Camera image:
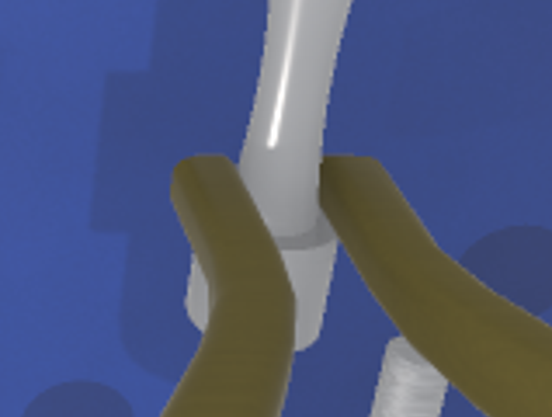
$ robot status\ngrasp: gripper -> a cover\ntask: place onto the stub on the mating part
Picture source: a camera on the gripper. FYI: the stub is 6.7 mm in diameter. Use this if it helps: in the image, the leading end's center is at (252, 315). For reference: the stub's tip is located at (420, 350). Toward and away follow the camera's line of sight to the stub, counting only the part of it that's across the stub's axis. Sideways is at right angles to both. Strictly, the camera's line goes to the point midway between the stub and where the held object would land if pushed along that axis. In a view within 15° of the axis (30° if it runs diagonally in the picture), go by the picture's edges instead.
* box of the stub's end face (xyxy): [393, 334, 448, 367]
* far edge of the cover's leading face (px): (262, 281)
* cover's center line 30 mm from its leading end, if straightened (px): (295, 77)
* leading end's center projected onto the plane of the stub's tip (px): (250, 325)
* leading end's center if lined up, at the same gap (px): (422, 340)

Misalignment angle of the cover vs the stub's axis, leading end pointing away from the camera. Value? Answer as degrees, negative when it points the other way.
0
